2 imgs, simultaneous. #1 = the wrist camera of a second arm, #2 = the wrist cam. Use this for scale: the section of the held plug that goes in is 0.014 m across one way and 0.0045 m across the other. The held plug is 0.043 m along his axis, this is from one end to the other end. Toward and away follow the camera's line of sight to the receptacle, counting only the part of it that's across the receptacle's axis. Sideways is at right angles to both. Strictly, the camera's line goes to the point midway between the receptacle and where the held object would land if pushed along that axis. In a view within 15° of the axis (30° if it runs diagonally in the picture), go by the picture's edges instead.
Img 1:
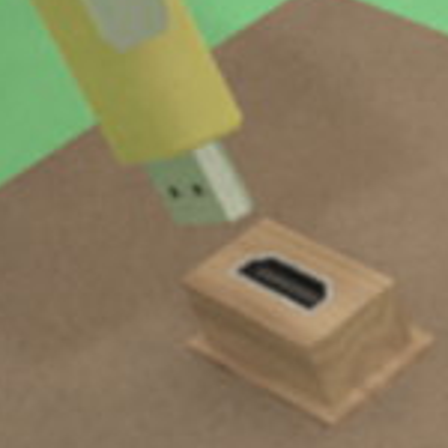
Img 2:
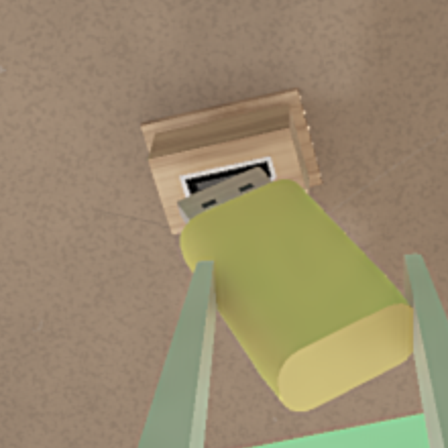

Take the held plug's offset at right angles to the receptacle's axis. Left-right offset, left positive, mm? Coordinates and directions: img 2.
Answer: 1.2 mm

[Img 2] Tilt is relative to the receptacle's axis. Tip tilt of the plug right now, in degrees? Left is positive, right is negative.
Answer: +25°

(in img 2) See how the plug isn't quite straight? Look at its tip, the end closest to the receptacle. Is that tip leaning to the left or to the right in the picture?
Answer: Left

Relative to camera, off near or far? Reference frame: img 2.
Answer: Near

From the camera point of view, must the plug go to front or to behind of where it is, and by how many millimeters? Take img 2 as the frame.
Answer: To behind, 4.6 mm

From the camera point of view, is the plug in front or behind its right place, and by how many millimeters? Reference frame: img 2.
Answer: In front, 4.6 mm
